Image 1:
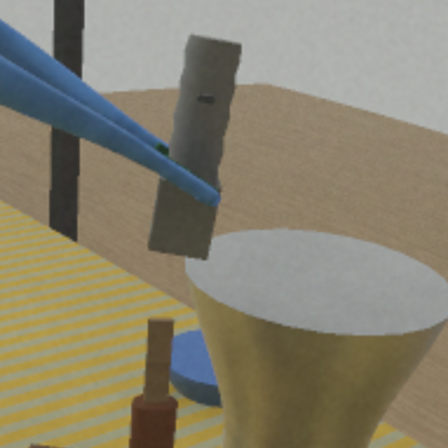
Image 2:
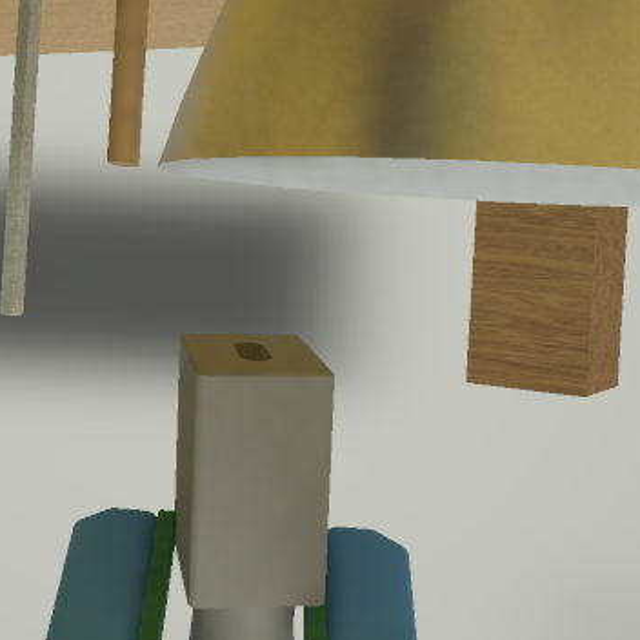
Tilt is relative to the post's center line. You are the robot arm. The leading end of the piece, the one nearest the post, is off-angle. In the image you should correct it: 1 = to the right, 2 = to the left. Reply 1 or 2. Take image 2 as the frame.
1
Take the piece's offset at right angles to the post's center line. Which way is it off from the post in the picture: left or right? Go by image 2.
Right
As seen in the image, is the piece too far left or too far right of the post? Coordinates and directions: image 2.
Too far right
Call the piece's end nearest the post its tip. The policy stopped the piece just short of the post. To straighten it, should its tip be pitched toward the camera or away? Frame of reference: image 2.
Its tip should be pitched away from the camera.
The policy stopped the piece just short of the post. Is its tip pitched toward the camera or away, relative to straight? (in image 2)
Its tip is pitched toward the camera.
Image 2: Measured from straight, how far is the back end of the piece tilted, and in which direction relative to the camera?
6°, away from the camera
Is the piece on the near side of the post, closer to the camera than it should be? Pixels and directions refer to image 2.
No
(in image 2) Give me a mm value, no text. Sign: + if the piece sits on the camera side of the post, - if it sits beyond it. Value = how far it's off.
-4.2
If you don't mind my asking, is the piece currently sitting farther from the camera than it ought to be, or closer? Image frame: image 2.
farther
